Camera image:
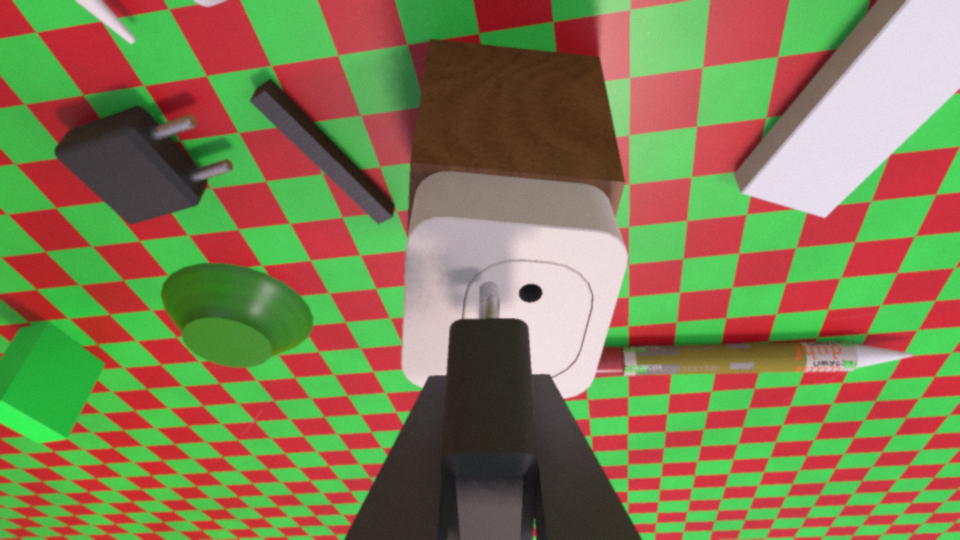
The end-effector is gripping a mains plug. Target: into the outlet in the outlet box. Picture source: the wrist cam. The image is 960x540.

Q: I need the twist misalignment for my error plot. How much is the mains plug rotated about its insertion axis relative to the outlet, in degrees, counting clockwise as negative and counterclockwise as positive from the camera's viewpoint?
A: 7°
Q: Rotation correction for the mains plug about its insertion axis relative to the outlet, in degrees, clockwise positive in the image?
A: +7
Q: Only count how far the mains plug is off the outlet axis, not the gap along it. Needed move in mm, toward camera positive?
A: -5.9 mm
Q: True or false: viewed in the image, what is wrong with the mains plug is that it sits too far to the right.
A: False
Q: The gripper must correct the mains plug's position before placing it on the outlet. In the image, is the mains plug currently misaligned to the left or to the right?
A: To the left
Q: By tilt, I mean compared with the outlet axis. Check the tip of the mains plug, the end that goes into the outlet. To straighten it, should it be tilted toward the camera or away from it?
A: Away from it
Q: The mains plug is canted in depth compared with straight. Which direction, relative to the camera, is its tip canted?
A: Toward the camera
